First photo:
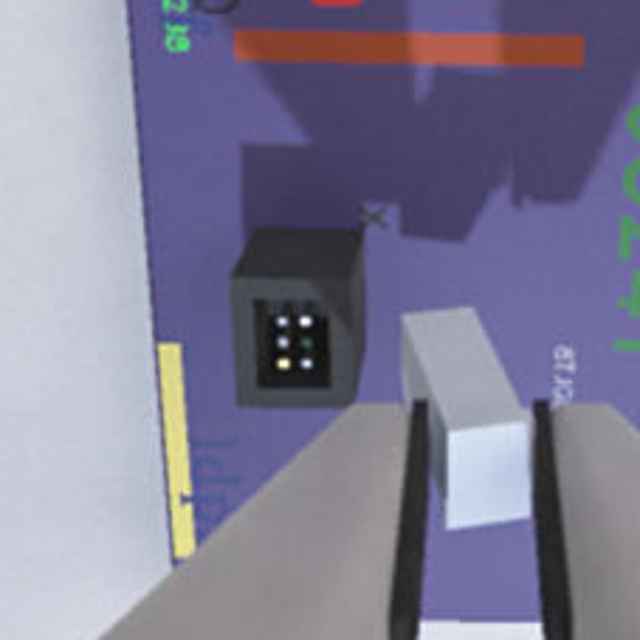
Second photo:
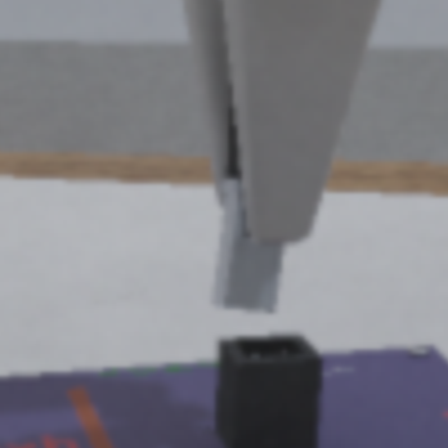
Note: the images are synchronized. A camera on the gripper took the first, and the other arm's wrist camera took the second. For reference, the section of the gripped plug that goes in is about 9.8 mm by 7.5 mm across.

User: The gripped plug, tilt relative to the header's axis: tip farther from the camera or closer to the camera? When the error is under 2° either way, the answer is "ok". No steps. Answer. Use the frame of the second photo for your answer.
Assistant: Closer

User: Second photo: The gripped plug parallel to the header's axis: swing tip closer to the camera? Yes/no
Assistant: No

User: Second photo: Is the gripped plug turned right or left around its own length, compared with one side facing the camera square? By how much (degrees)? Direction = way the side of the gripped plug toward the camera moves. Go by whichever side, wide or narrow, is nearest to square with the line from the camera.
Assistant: Can't tell exactly from this view: somewhere between 3° left and 35° right. A closer look or another angle would help.

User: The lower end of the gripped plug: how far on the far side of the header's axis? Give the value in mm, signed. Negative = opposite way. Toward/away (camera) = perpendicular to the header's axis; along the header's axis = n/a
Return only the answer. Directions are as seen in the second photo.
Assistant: 14.6

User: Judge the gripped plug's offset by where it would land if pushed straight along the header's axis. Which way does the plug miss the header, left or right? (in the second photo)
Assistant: left

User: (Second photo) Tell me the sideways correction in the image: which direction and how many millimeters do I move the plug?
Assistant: Right, 5.0 mm
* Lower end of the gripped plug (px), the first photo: [436, 348]
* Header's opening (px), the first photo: [292, 345]
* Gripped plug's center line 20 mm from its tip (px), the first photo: [484, 461]
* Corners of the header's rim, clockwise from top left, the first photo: [252, 299], [329, 300], [331, 389], [257, 388]
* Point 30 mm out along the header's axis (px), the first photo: [246, 479]
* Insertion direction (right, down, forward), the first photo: [0.00, -0.37, 0.93]
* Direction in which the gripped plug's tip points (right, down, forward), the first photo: [-0.25, -0.51, 0.82]
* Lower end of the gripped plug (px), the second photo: [243, 309]
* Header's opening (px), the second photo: [270, 348]
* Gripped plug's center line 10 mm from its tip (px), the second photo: [250, 253]
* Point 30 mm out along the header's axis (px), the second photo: [279, 175]
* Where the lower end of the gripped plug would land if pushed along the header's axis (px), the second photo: [242, 318]
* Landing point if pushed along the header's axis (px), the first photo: [436, 342]

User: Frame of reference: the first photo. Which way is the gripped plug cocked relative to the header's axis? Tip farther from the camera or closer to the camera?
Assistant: Closer

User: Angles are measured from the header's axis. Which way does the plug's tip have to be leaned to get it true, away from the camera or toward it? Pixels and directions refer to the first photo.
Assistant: Away
